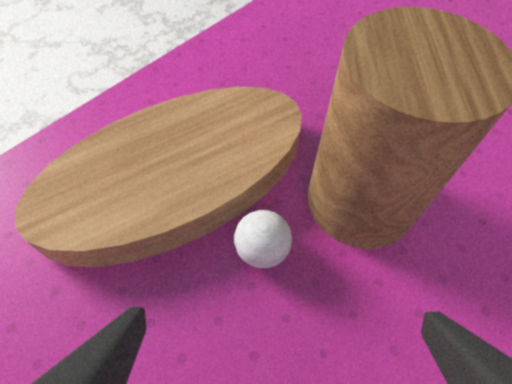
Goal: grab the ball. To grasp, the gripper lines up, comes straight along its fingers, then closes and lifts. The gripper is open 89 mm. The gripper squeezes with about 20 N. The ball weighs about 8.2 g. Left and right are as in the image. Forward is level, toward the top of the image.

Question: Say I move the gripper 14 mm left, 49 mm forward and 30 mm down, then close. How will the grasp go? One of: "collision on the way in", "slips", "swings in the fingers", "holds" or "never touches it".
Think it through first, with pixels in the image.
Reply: Open fingertips: (147, 224) and (341, 227)
Their height above the table: 38 mm
Way in: clear.
Between the pads: nothing. They close 8 mm short of it.
Answer: never touches it
